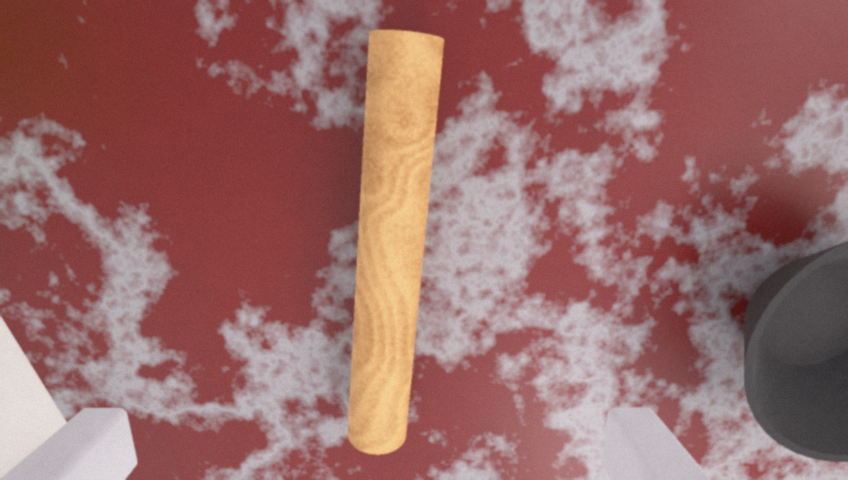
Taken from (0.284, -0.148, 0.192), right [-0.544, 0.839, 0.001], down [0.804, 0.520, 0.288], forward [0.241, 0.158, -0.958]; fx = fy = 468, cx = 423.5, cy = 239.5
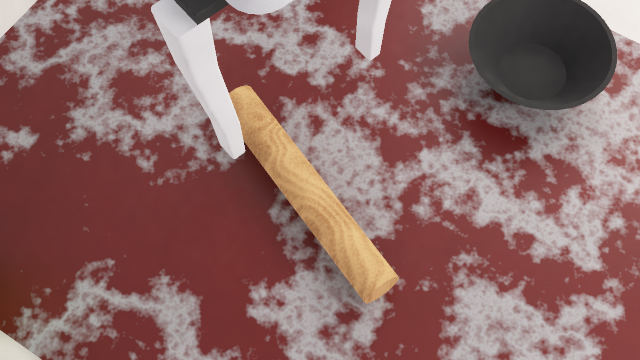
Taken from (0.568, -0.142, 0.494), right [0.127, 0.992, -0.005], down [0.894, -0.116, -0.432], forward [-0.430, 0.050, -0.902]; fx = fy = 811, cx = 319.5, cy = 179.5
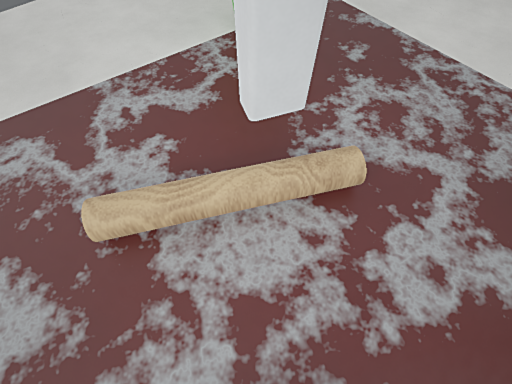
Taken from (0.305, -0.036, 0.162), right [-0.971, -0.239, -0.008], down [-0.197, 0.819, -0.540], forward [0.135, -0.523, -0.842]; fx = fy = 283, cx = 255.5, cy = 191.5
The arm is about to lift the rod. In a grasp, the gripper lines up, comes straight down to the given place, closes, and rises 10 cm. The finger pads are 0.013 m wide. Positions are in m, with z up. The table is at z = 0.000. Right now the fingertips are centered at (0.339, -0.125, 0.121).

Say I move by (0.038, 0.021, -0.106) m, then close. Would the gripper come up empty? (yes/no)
no
